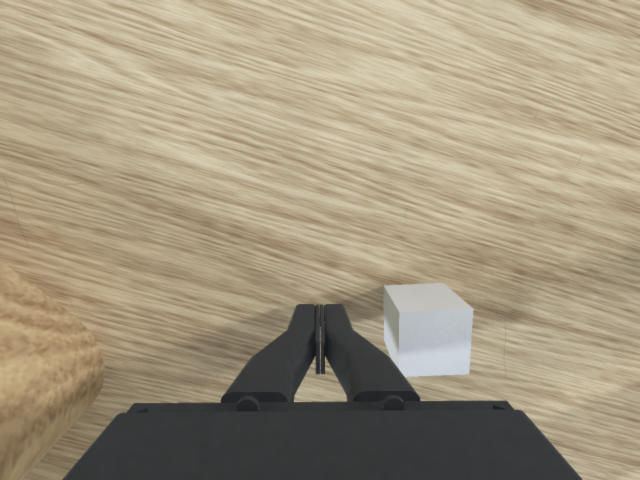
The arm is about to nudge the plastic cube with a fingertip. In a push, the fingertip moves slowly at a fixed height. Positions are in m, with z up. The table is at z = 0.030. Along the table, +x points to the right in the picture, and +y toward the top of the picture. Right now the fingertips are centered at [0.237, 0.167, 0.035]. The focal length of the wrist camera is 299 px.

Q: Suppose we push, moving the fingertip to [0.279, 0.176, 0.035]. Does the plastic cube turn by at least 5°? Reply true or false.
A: true

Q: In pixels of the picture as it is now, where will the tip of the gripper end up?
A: [413, 297]

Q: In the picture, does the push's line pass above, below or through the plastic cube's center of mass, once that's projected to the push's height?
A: Above it

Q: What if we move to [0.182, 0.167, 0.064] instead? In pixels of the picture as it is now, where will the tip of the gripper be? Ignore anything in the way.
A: [165, 355]

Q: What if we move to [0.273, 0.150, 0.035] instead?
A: [395, 351]

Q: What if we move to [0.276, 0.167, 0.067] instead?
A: [431, 359]

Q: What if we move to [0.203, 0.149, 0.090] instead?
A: [199, 463]

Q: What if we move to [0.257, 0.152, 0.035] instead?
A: [362, 345]

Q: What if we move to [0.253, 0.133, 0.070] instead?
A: [362, 447]
